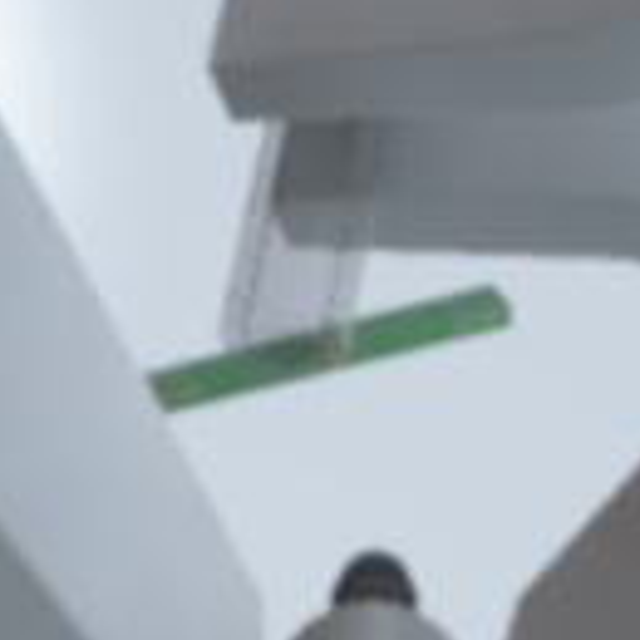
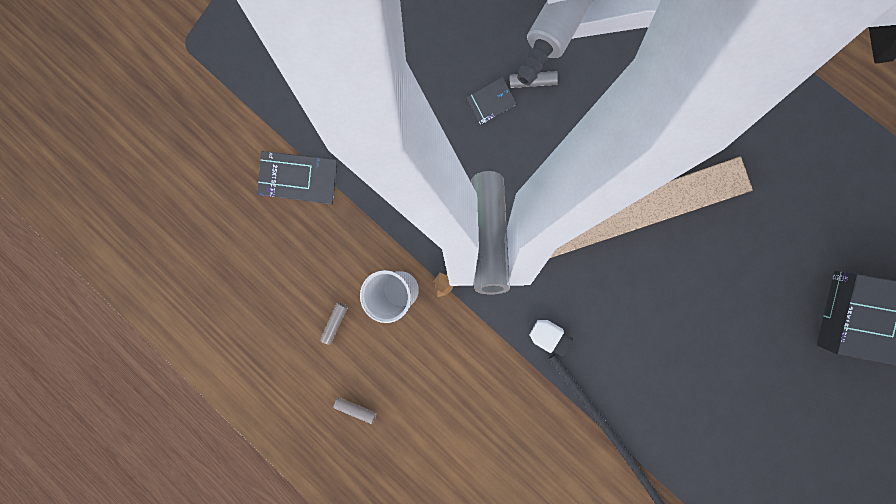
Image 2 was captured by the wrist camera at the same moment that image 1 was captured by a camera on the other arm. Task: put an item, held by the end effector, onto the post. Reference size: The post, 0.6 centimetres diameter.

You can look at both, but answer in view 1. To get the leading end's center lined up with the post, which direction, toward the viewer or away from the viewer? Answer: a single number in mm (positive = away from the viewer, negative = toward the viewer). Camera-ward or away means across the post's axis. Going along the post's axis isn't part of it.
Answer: 2.5

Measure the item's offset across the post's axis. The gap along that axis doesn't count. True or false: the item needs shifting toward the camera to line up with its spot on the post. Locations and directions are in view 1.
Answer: False

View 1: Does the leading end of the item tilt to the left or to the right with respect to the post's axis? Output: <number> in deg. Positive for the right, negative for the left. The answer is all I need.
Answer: -7

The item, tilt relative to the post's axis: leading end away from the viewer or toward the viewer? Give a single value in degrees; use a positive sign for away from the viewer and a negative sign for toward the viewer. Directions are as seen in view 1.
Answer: 34

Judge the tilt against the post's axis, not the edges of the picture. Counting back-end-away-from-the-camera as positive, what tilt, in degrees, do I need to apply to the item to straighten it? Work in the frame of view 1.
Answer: 34 degrees

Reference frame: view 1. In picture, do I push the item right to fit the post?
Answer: Yes

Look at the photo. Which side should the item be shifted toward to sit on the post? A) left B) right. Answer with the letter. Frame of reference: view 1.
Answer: B
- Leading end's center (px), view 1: [280, 346]
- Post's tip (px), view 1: [374, 579]
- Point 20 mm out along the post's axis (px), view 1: [380, 441]
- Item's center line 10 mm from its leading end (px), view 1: [305, 234]
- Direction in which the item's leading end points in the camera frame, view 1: [-0.21, 0.94, -0.28]
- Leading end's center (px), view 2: [487, 178]
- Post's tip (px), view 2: [524, 80]
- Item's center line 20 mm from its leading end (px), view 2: [490, 238]
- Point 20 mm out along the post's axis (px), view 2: [490, 137]
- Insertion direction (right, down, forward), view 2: [0.50, -0.86, 0.07]
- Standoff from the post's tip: 29.7 mm
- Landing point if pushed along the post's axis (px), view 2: [534, 97]
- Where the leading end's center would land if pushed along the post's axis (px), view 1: [258, 540]

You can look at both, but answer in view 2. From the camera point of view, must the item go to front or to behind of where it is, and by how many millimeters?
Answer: To front, 6.4 mm

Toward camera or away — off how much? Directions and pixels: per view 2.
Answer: 6.4 mm away from the camera.
